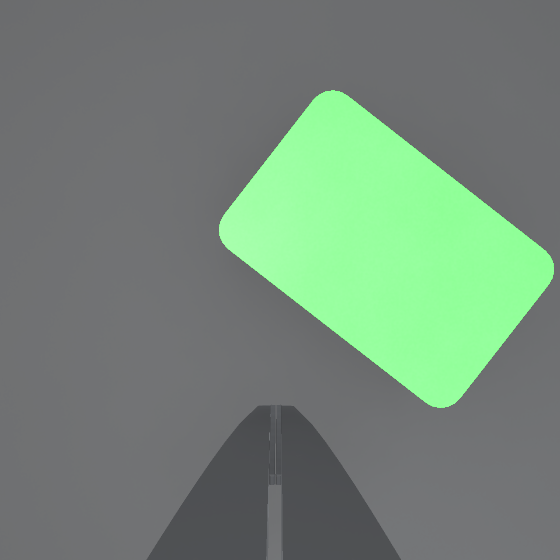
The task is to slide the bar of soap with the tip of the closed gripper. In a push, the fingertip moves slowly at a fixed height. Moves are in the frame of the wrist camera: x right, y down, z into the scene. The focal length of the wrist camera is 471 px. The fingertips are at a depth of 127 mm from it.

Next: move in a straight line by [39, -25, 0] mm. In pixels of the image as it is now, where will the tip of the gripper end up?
[418, 316]

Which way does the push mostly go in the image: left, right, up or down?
right

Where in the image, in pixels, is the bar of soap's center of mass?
[377, 251]

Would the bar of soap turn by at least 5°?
Yes.
